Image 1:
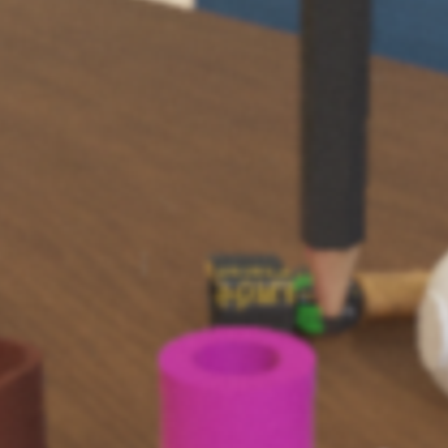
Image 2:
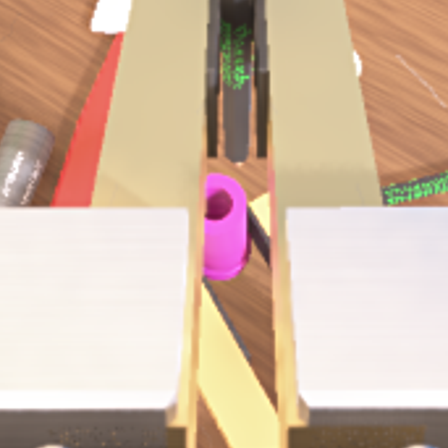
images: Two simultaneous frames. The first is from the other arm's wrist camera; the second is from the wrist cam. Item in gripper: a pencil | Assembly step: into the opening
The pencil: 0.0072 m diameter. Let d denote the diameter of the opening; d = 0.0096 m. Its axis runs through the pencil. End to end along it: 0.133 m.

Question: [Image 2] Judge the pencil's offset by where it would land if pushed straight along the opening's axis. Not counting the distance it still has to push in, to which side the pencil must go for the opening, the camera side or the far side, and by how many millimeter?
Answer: To the camera side, 10 mm.

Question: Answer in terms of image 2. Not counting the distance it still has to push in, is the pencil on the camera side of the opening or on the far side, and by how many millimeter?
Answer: On the far side, 10 mm.

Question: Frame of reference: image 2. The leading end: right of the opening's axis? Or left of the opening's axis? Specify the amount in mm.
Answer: 6 mm right

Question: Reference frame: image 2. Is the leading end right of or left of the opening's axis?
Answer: Right

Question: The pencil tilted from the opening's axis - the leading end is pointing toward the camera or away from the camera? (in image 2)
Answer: Away

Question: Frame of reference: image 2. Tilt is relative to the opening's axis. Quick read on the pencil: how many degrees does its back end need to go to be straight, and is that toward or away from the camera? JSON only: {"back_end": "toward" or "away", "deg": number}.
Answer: {"back_end": "away", "deg": 3}
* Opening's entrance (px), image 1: x=236, y=358
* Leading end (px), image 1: x=330, y=333
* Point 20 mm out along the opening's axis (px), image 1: x=236, y=175
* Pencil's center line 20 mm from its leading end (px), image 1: x=333, y=159
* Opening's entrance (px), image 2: x=215, y=203
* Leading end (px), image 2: x=236, y=165
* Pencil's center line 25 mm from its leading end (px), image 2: x=236, y=132
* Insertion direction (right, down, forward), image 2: [0.00, 0.51, 0.86]
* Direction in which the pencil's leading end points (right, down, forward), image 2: [0.00, 0.47, 0.88]
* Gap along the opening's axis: 0 mm
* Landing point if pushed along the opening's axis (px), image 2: x=236, y=166
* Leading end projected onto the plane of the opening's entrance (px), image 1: x=330, y=335
